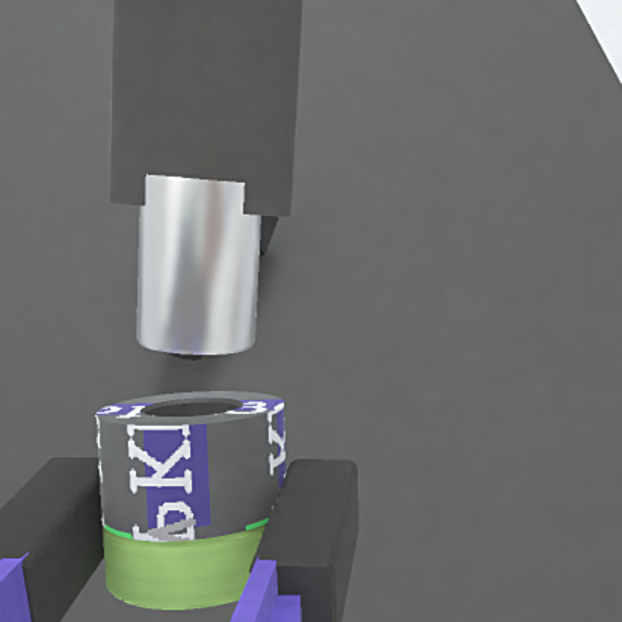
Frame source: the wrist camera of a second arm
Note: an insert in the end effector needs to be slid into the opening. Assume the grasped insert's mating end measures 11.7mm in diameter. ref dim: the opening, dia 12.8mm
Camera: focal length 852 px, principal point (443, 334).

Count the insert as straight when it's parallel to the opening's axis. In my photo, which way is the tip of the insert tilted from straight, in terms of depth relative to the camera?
Away from the camera

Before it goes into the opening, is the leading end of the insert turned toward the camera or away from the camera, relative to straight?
away

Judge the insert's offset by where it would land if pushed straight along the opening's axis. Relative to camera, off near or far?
Near

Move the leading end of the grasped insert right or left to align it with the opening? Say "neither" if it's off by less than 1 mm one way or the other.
neither

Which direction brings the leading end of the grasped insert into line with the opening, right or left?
Left

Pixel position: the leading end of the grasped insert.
(196, 343)

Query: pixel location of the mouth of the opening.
(192, 406)

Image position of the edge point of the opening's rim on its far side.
(192, 398)

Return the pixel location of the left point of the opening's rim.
(143, 409)

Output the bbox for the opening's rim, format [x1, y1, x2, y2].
[144, 398, 240, 416]

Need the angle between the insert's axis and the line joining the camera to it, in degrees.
78.9

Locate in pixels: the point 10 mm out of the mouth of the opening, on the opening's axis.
(189, 334)

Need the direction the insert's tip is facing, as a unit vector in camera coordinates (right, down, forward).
[-0.08, 0.98, 0.17]

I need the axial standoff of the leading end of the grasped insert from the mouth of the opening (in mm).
12

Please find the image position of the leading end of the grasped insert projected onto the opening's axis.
(188, 319)

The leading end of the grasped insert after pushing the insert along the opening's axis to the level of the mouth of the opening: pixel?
(201, 458)
